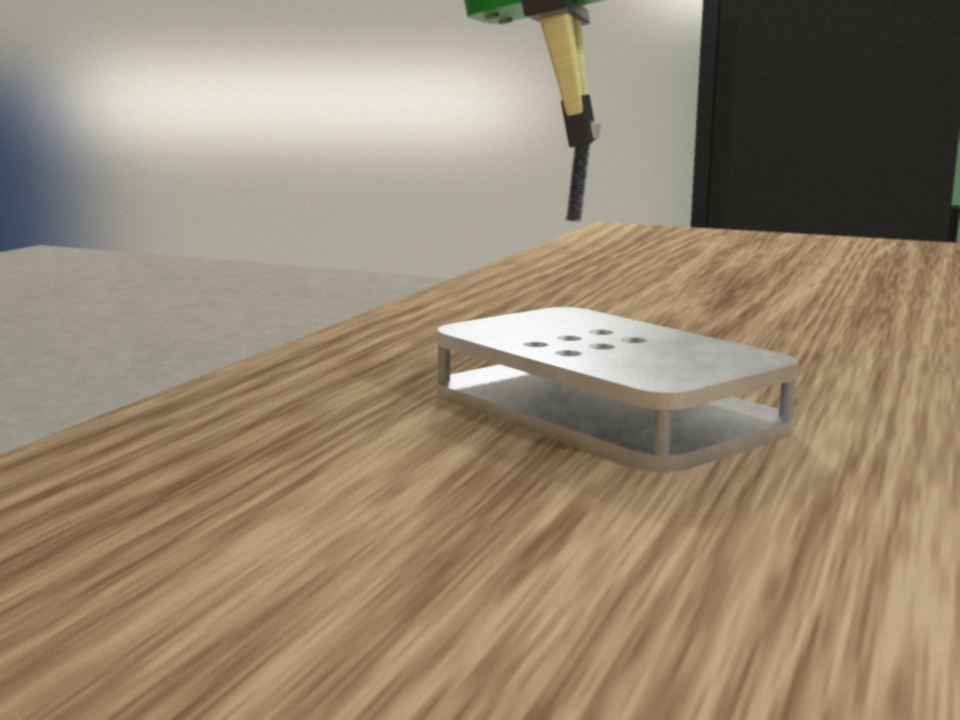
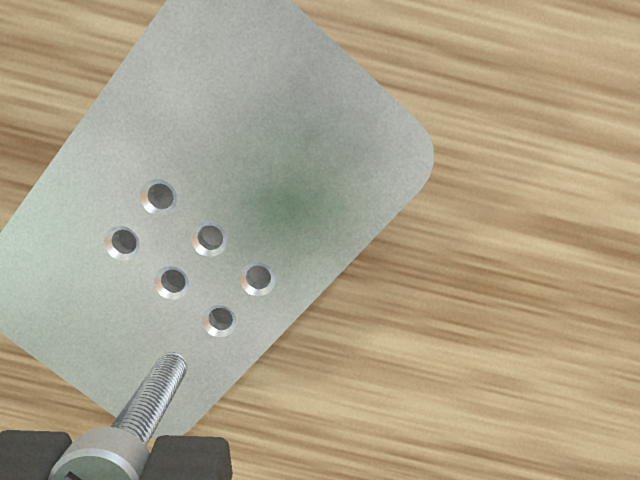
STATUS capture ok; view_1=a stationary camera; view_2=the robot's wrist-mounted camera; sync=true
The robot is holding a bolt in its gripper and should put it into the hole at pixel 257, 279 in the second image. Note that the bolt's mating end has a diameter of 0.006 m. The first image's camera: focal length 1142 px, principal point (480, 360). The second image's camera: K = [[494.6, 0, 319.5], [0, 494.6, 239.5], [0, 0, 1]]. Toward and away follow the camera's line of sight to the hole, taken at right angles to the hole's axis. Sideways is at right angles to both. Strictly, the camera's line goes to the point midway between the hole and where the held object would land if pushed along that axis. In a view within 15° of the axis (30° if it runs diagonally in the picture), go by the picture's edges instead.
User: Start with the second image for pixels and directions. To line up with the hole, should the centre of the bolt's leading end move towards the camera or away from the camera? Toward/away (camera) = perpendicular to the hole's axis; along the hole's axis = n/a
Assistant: Towards
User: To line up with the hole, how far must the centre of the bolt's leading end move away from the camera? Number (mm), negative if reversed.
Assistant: -4
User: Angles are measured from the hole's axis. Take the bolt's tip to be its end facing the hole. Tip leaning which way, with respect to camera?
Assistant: Away from the camera.
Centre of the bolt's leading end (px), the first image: (573, 220)
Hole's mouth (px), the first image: (568, 353)
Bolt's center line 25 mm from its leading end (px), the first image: (581, 151)
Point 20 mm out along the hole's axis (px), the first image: (569, 299)
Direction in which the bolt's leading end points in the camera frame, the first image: [-0.09, 0.94, 0.32]
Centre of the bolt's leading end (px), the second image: (172, 365)
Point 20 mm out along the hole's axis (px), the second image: (244, 307)
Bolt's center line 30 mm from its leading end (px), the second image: (111, 464)
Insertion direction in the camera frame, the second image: [0.04, -0.27, 0.96]
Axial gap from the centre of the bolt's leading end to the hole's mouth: 48 mm
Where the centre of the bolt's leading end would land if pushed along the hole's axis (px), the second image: (228, 279)
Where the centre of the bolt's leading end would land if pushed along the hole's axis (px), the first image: (569, 348)
